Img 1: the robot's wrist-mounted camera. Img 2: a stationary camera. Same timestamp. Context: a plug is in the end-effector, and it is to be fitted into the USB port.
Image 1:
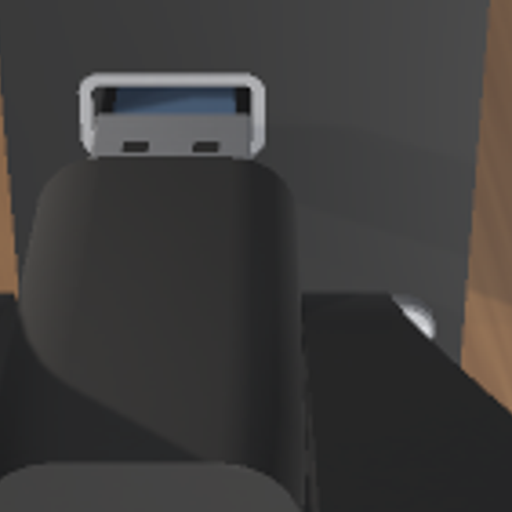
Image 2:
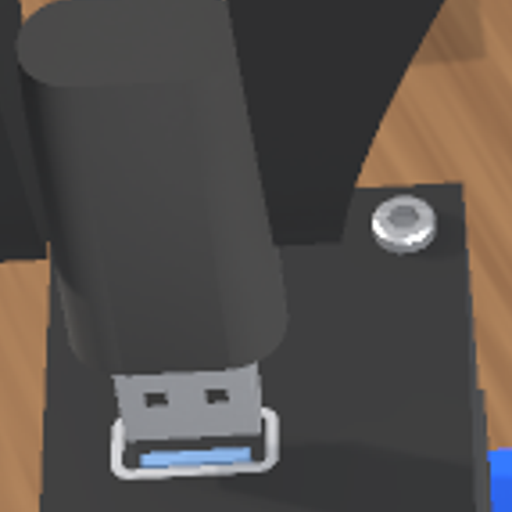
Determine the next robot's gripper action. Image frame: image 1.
It's lined up and straight, so slide it straight in.
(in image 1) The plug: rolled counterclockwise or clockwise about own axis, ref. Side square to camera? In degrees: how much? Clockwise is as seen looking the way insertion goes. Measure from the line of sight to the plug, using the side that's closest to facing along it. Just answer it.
counterclockwise, 6°
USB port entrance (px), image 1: [172, 115]
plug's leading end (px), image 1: [174, 138]
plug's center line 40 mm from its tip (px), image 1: [146, 453]
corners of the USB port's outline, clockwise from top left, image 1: [90, 85], [252, 85], [252, 145], [94, 145]
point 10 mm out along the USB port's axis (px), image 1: [167, 175]
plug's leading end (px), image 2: [193, 419]
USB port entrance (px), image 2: [194, 443]
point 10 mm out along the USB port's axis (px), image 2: [182, 370]
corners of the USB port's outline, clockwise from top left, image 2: [123, 423], [266, 415], [266, 462], [122, 470]
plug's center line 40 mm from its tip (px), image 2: [140, 101]
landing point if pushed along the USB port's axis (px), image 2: [198, 444]
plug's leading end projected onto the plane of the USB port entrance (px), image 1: [176, 118]
